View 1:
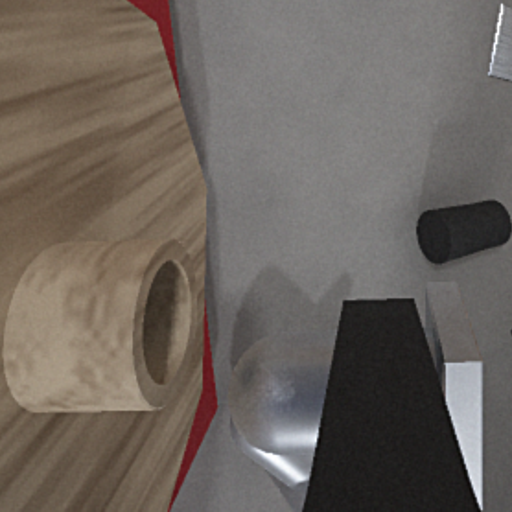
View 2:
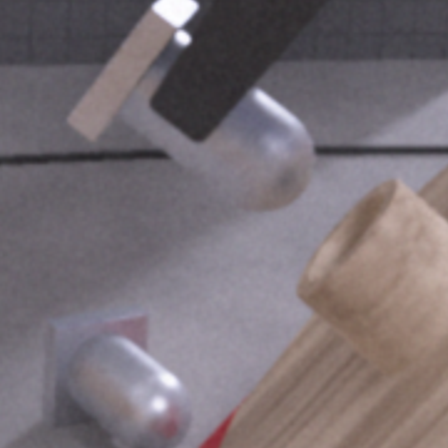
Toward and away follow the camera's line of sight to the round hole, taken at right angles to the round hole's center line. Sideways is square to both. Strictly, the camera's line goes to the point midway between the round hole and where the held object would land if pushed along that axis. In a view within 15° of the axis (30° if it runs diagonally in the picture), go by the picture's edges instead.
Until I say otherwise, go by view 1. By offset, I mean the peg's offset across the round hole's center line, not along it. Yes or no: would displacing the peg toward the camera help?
Yes
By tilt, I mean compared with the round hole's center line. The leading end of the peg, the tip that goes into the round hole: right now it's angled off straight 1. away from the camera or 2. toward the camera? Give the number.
2
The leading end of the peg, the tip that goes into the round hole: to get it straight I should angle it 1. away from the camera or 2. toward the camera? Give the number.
1
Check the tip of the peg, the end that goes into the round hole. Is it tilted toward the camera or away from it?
Toward the camera
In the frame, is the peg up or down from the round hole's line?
It's down from the line in the frame.
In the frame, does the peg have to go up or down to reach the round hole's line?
It has to go up in the frame.
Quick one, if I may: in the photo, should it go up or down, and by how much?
Up, 13.4 mm
